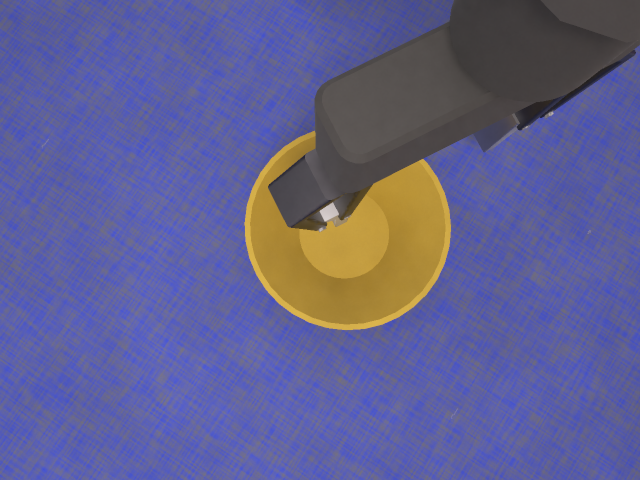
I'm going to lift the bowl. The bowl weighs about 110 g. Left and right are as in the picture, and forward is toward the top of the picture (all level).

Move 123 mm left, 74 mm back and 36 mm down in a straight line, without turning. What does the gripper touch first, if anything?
The bowl
